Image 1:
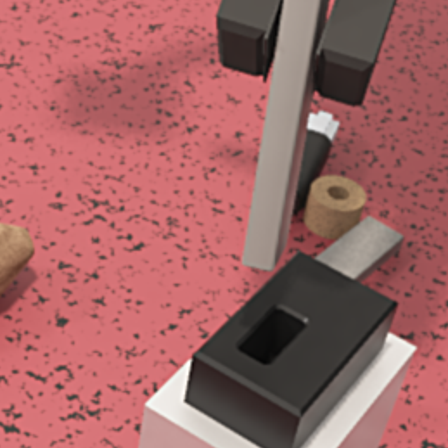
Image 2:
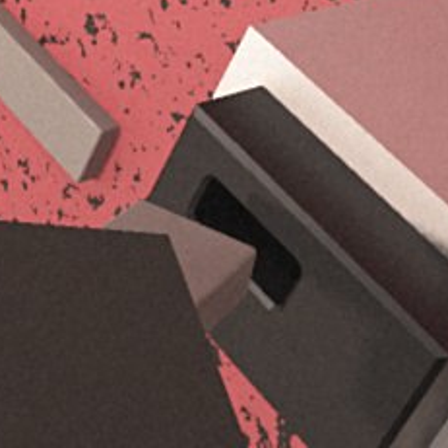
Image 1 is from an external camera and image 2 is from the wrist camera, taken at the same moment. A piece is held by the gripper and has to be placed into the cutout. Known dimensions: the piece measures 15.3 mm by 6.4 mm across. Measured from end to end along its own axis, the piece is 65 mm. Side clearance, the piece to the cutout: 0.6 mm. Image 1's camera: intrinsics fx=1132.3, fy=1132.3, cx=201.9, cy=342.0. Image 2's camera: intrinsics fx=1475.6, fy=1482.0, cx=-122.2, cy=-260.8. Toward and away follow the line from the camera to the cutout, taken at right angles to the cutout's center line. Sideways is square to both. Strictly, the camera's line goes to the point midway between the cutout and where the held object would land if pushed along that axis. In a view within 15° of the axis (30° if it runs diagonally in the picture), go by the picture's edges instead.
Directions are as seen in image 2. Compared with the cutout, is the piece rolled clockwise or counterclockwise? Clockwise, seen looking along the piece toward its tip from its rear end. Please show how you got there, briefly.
Across its tip, its midline runs from (133, 221) to (252, 273)
Matched to the cutout, that would run from (140, 204) to (245, 290)
So it's rolled about 17° counterclockwise
So: Counterclockwise
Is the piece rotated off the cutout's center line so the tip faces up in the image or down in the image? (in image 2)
Up
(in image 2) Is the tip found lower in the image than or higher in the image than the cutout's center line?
Higher
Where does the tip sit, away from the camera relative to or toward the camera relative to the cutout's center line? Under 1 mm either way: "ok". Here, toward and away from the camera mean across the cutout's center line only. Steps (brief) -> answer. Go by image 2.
Image 2: tip at (191, 246), cutout at (242, 242)
Image 1: tip at (264, 255), cutout at (273, 333)
Let g be the gap along the axis, d the offset away from image 2's camera, and s the offset downward in image 2
s ≈ -1.6 mm
In image 2 it looks 5.8 mm out along the axis: 0.67 g + 0.74 d = 5.8
In image 1 it looks 14.5 mm out along the axis: 0.72 g - 0.54 d + 0.44 s = 14.5
Solving: g = 16.1 mm, d = -6.7 mm
So: Toward
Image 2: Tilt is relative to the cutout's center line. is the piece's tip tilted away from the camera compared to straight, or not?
yes
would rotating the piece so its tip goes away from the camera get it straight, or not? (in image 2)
no
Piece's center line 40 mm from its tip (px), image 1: (298, 54)
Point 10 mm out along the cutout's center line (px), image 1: (281, 298)
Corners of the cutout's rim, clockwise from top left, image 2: (209, 175), (301, 269), (276, 311), (187, 216)
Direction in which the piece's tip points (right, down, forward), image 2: [0.55, -0.02, 0.84]
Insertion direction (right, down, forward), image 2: [0.78, -0.03, 0.62]
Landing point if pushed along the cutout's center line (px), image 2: (274, 215)
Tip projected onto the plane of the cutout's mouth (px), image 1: (250, 313)
